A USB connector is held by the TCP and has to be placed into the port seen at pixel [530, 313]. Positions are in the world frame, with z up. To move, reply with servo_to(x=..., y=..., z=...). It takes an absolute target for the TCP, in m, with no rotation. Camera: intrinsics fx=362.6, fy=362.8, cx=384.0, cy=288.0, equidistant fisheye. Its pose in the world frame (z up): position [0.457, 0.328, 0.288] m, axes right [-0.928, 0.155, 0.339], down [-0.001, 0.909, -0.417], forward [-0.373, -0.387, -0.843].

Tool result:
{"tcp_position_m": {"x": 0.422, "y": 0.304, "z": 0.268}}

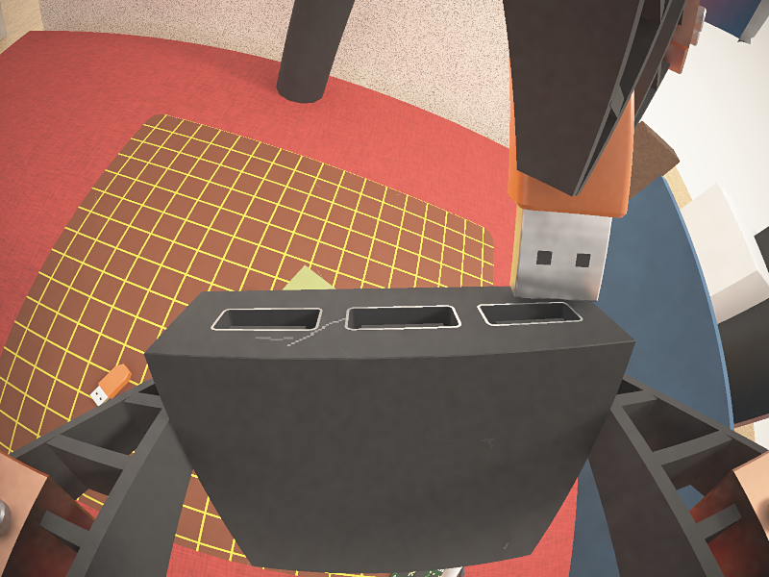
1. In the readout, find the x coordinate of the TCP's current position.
0.422 m
